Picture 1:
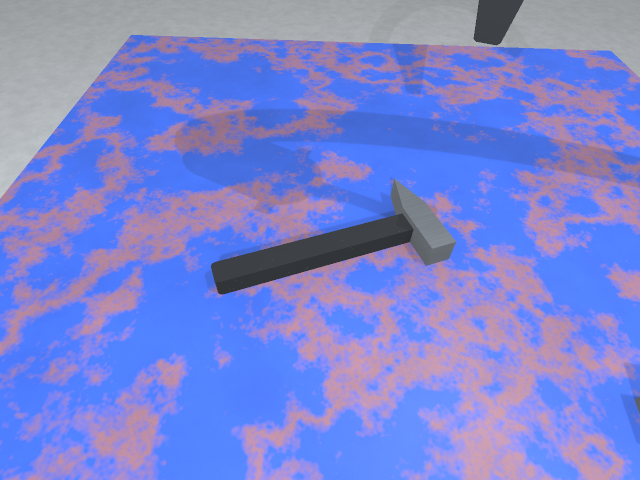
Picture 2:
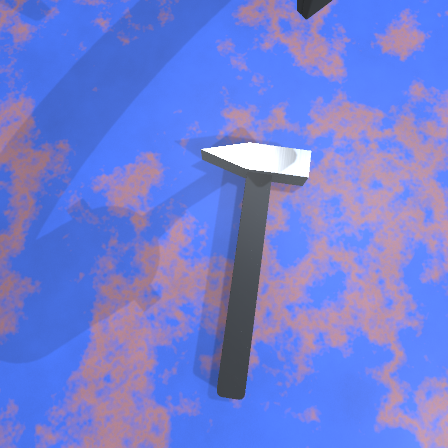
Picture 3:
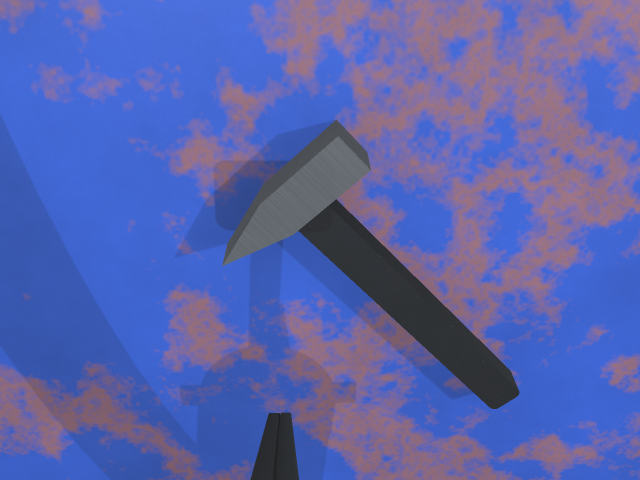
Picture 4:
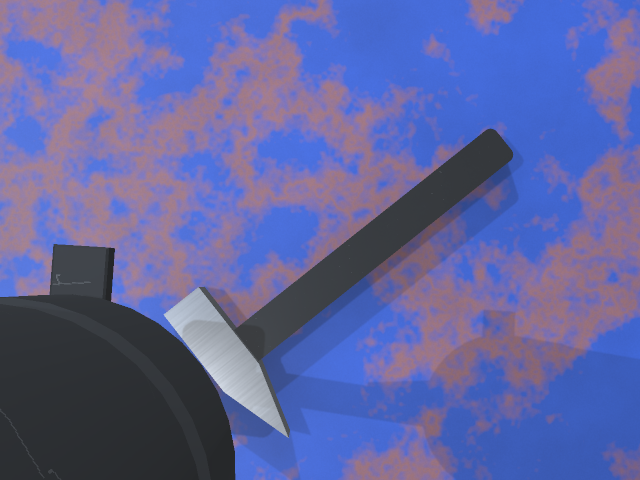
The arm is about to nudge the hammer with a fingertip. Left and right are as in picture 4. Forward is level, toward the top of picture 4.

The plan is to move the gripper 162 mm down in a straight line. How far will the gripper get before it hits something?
About 144 mm
